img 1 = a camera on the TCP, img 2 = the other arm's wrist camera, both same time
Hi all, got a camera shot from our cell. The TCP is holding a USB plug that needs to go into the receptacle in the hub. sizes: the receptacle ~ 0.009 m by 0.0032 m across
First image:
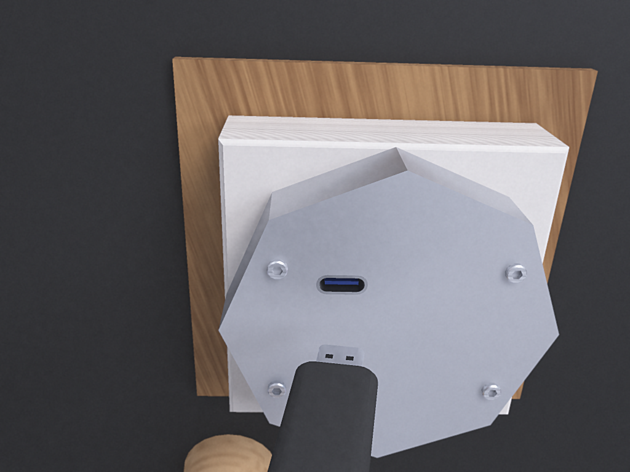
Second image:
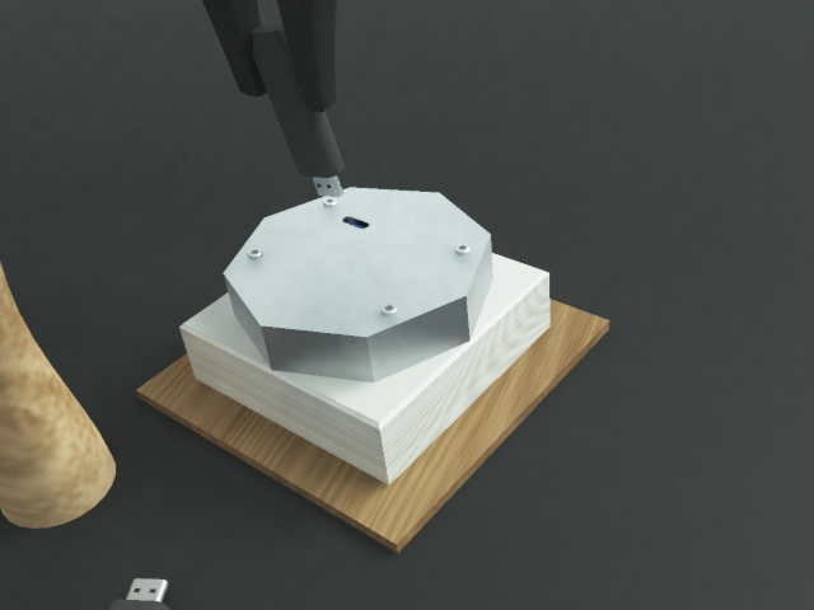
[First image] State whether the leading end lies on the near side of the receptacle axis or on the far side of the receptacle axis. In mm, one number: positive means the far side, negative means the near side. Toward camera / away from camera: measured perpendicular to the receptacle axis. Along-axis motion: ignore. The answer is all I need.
6.5
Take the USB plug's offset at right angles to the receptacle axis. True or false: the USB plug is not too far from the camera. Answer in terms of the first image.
False
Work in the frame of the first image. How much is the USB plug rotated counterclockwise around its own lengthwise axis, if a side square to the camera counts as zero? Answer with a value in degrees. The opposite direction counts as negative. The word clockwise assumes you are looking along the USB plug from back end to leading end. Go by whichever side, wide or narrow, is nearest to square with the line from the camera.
8
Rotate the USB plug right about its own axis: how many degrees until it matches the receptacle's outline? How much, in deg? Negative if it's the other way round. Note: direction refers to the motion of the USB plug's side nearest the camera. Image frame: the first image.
2
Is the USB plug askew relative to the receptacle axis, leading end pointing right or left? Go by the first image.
Right
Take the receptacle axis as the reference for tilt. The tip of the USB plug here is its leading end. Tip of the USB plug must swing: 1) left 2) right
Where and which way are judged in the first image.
1
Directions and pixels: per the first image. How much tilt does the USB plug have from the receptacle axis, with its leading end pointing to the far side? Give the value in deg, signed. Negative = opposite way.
-2
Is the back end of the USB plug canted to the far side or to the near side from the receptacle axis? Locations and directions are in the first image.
Far side
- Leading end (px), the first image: (341, 350)
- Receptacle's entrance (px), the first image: (341, 284)
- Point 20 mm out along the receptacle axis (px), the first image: (349, 346)
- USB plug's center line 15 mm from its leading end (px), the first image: (330, 411)
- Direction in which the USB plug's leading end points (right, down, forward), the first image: [0.16, -0.49, 0.86]
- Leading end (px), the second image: (331, 194)
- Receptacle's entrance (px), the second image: (355, 222)
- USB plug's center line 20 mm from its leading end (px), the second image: (305, 125)
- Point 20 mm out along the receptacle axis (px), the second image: (345, 157)
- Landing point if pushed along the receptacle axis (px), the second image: (338, 233)
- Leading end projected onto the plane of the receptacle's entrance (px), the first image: (337, 313)
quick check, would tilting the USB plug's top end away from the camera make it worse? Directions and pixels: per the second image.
yes
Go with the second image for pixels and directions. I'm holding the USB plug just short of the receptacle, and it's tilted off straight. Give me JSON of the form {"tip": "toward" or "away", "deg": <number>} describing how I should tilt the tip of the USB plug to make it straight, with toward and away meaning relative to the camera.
{"tip": "away", "deg": 5}
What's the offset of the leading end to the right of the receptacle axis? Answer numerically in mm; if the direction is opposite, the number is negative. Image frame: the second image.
-5.2
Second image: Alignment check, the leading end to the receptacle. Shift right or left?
Right
